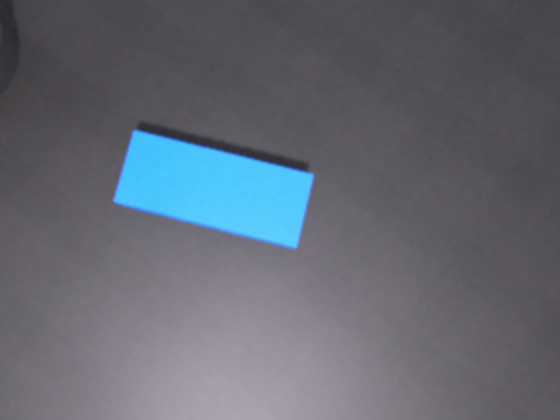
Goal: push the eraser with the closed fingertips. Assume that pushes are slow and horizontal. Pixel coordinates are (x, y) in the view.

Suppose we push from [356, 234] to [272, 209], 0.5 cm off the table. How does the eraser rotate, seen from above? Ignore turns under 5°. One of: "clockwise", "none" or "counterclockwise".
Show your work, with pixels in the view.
In the view, it goes mostly left.
The center of mass is at [214, 190].
The push's line passes through the center of mass.
Pushing left, through the center of mass, slides it with almost no turn.
Answer: none
